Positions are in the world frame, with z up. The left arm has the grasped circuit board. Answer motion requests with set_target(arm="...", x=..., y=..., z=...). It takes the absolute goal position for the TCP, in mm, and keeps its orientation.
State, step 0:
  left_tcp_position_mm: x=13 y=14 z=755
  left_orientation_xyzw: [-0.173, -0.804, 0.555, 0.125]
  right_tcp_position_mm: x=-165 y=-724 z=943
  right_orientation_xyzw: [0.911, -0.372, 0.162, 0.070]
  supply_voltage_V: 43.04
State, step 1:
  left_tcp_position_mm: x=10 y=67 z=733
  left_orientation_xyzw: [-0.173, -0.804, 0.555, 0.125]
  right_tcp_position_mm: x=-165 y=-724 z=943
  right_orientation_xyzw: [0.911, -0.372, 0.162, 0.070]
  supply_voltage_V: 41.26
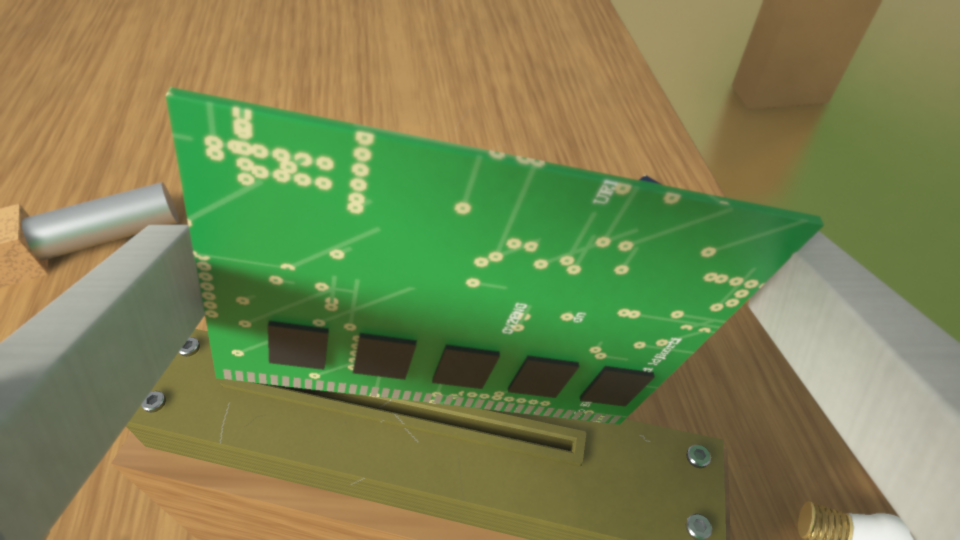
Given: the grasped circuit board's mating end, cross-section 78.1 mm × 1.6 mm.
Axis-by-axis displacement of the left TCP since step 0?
x=-3 y=53 z=-22
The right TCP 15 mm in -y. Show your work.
Now at x=-165 y=-724 z=943
Move by x=0 y=-15 z=0
x: -165 + 0 = -165
y: -724 - 15 = -739
z: 943 + 0 = 943
So: set_target(arm="right", x=-165, y=-739, z=943)
